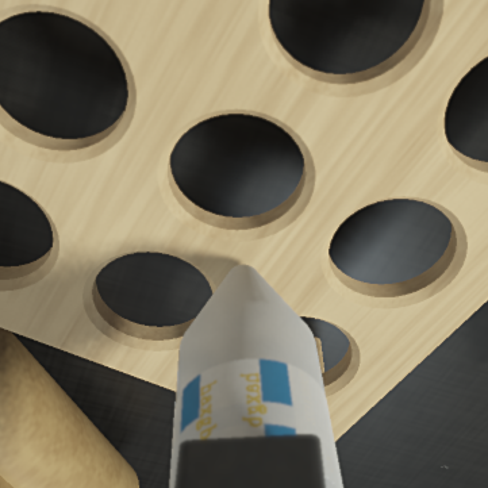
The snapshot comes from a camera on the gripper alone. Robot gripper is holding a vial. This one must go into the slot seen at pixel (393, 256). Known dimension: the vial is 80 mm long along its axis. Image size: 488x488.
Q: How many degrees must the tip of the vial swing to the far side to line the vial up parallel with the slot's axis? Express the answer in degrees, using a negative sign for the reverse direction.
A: -2
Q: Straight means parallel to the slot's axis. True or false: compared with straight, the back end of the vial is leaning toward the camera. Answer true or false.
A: true
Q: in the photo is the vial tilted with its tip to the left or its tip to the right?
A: left
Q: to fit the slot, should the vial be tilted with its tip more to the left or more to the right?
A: right
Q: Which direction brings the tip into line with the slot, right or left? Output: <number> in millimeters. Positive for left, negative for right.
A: -37
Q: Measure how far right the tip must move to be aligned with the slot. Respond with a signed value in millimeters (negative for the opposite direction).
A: 37
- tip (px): [243, 276]
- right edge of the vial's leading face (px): [257, 273]
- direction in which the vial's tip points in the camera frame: [-0.05, -0.51, 0.86]
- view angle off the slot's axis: 42°
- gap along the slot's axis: 5 mm
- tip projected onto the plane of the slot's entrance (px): [243, 263]
